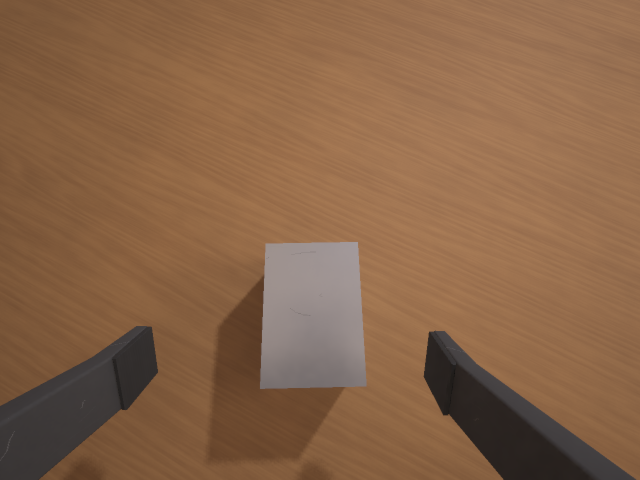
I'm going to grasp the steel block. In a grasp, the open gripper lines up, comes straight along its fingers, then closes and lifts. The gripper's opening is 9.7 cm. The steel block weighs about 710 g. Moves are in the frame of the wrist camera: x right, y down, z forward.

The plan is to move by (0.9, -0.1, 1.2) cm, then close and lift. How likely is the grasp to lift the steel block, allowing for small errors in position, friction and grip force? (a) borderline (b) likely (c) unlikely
c

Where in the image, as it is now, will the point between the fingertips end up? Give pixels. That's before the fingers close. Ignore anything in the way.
(317, 338)

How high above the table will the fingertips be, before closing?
4.0 cm

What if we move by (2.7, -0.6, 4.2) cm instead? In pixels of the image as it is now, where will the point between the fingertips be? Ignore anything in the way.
(351, 306)

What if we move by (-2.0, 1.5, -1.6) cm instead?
(217, 423)

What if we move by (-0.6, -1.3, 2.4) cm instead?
(283, 300)

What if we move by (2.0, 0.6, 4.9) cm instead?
(337, 325)

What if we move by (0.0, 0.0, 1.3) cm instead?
(294, 338)

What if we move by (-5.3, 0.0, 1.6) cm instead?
(168, 336)
